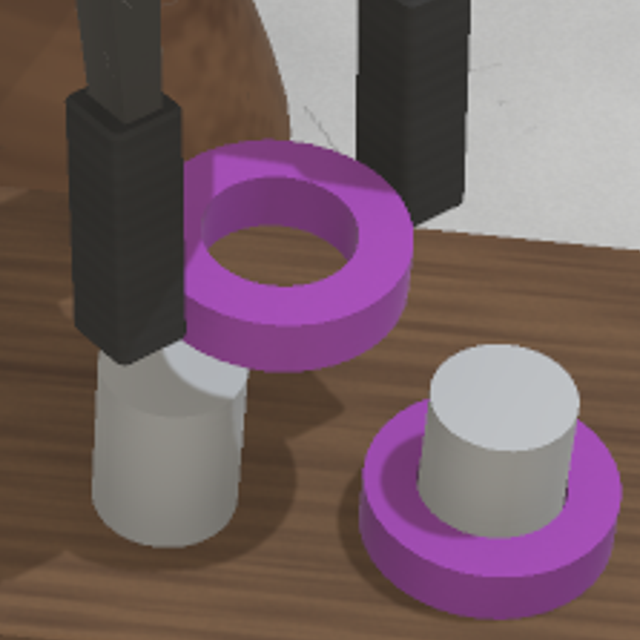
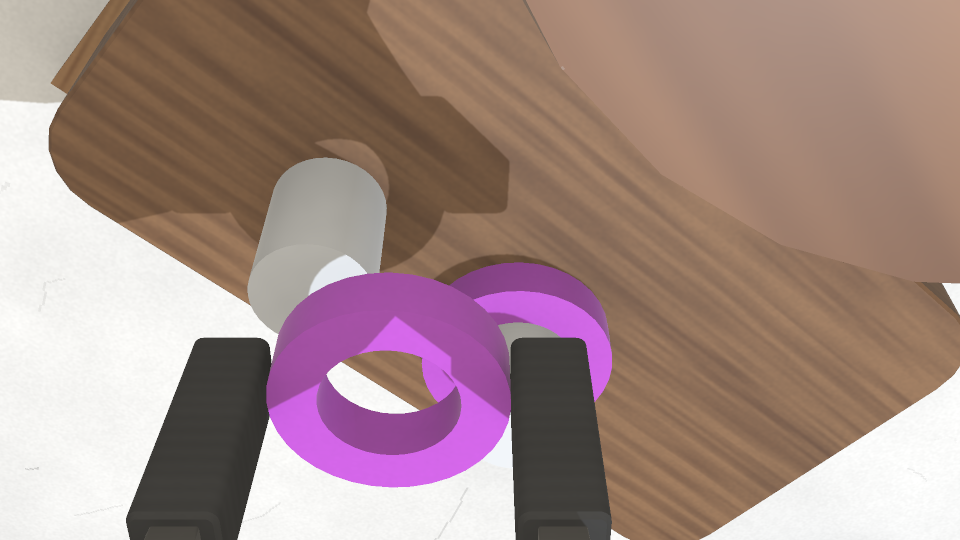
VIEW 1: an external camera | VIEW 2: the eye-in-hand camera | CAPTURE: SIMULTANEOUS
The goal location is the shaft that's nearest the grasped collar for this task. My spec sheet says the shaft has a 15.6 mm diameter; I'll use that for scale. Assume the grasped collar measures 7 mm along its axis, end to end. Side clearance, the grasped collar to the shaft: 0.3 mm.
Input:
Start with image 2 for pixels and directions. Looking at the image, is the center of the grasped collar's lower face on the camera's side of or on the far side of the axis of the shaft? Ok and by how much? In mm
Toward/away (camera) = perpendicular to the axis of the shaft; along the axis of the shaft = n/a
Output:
far side, 1.1 mm
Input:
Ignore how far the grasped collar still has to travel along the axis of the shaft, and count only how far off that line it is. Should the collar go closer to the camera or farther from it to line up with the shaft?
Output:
Closer
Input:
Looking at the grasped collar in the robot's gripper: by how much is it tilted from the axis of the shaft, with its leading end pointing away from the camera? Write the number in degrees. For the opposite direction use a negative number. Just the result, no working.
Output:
0
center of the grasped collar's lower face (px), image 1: [275, 279]
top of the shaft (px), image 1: [173, 363]
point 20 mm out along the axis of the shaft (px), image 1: [182, 221]
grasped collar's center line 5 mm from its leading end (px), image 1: [278, 243]
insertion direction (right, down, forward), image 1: [-0.06, 0.63, 0.77]
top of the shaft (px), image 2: [311, 296]
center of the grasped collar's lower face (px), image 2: [392, 364]
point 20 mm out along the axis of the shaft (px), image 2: [288, 412]
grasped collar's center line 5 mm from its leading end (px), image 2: [390, 393]
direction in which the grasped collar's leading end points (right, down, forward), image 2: [0.00, -0.60, 0.80]
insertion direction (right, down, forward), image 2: [0.00, -0.60, 0.80]
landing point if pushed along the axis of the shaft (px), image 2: [397, 315]
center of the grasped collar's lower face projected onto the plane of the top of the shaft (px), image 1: [269, 342]
